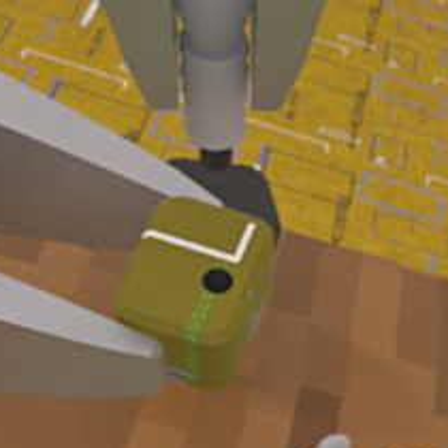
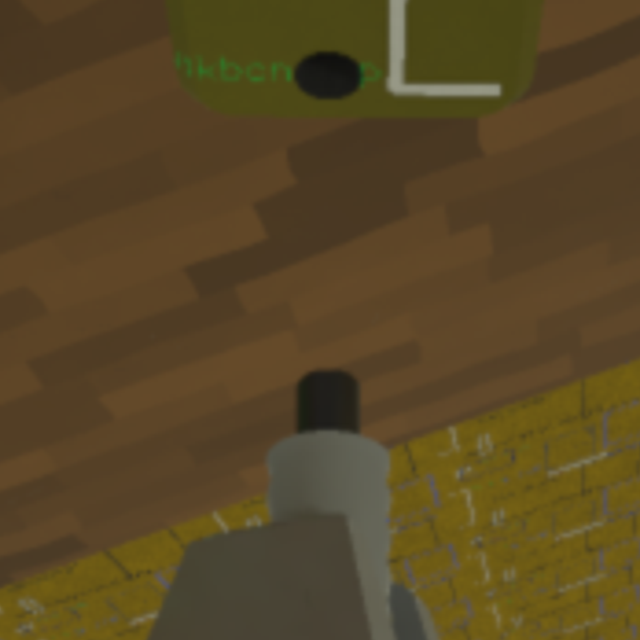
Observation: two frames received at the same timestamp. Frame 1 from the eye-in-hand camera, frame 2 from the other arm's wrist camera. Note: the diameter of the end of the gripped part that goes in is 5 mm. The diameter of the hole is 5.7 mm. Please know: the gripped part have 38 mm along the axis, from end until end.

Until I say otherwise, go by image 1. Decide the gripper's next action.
It's lined up and straight, so guide it straight in.
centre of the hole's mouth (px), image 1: (217, 280)
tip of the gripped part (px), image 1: (216, 159)
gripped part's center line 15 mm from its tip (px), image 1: (214, 76)
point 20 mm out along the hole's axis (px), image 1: (216, 200)
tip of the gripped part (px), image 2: (328, 385)
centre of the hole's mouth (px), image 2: (328, 76)
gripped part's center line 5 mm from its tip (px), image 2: (328, 443)
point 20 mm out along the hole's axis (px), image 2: (328, 287)
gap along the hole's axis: 28.7 mm
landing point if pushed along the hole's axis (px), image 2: (328, 76)
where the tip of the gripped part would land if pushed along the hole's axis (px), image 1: (217, 280)
